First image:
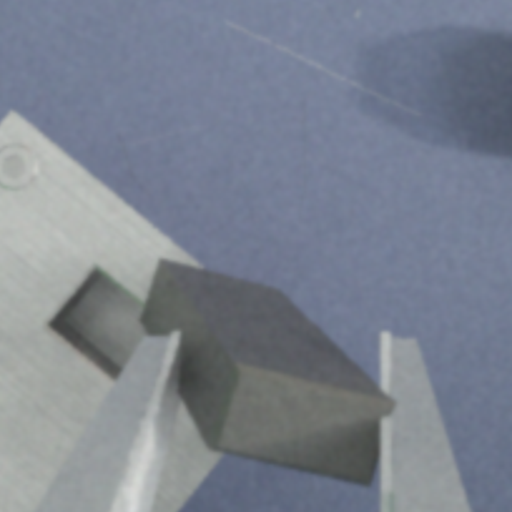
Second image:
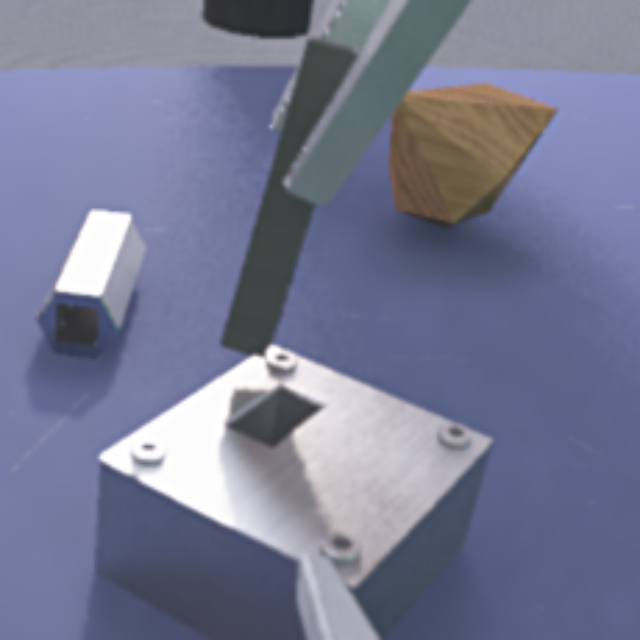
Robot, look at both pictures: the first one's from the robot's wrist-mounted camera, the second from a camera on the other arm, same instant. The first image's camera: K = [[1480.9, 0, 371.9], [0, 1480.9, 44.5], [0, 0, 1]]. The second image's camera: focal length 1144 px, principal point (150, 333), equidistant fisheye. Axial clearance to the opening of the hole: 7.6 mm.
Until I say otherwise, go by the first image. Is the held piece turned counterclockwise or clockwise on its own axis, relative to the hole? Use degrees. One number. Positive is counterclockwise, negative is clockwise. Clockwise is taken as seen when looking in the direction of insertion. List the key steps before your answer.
Across its leading end, its midline runs from (201, 329) to (217, 276)
Matched to the hole, that would run from (191, 324) to (227, 281)
So it's rolled about 23° counterclockwise
Answer: 23
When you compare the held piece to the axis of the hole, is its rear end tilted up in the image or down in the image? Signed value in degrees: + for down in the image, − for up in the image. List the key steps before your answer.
Leading end at (209, 303)
50 mm back along its center line: (292, 411)
If it were straight, that would be at (202, 314)
The difference has a component of 98.8 px down in the image
At about 10.54 px/mm, that's 98.8 / 10.54 = 9.4 mm
Its rear end leans asin(9.4 / 50) = 11° that way, so its leading end points up in the image
Answer: 11
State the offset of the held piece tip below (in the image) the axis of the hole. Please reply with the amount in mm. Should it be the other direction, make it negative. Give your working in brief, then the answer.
Leading end at (209, 303), hole at (121, 338)
Gap along the axis ≈ 7.6 mm
Pushed straight in, it lands at (210, 302)
Its miss has a component of 36.3 px up in the image
Scale that way ≈ 7.58 px/mm
Offset = 36.3 / 7.58 = 4.8 mm
Answer: -4.8
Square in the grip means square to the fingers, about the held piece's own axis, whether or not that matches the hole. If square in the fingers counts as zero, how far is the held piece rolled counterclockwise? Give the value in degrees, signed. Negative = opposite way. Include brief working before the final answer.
Across its leading end, its midline runs from (201, 329) to (217, 276)
Square in the fingers, that would run from (209, 330) to (209, 276)
So it's rolled about 17° clockwise
Answer: -17
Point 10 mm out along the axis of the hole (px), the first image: (115, 342)
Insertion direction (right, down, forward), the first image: [-0.10, 0.15, 0.98]
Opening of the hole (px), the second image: (276, 414)
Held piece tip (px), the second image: (247, 342)
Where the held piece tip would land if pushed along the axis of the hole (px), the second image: (243, 378)
